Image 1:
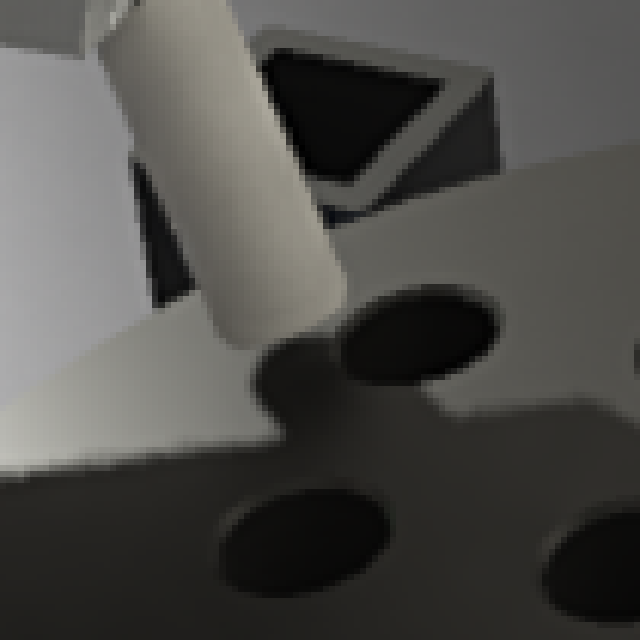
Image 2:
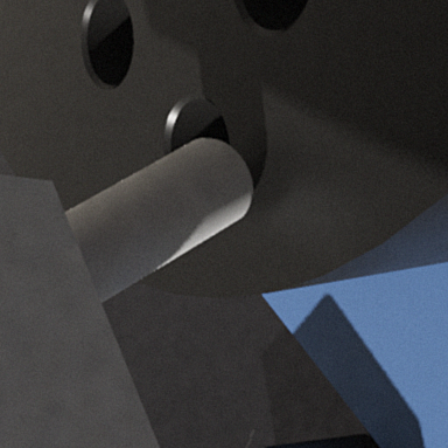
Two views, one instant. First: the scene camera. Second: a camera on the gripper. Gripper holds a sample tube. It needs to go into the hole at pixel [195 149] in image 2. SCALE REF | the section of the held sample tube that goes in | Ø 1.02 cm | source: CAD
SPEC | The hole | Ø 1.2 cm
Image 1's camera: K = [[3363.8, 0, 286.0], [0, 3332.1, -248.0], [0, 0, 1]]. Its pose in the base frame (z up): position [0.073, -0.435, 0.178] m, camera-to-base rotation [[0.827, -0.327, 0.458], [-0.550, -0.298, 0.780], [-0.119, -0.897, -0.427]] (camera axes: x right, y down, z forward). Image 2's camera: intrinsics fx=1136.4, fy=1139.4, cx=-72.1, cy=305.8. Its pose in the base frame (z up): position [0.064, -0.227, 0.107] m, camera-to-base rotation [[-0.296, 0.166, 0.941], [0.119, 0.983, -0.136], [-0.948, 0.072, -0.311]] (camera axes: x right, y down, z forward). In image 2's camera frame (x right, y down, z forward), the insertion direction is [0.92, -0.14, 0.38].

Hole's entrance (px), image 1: [417, 334]
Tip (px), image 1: [287, 320]
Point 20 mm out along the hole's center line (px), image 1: [362, 103]
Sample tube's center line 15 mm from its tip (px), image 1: [209, 137]
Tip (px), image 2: [221, 176]
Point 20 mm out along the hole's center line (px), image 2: [50, 165]
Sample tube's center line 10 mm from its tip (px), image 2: [157, 213]
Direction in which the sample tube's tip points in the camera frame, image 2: [0.80, -0.45, 0.40]
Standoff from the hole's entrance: 3 mm
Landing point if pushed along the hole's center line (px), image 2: [242, 174]
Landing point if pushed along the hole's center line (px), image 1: [296, 353]
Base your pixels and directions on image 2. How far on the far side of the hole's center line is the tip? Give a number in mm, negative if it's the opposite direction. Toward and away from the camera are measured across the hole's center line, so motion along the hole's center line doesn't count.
-8
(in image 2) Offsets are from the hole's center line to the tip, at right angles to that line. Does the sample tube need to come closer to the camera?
No.
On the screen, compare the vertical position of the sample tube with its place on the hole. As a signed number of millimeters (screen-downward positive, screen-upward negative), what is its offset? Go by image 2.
+4 mm
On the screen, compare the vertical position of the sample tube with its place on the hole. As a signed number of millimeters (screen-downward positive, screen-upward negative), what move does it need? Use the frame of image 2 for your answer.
-4 mm
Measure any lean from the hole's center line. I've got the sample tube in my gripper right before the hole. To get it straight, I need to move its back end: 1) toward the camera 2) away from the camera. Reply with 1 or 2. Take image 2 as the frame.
2
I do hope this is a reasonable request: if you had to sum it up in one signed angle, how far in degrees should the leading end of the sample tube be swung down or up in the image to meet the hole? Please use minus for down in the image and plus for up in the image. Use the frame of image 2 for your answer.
-18°
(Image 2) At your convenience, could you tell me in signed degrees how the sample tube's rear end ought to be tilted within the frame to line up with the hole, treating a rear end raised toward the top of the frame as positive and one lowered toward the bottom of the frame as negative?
+18°
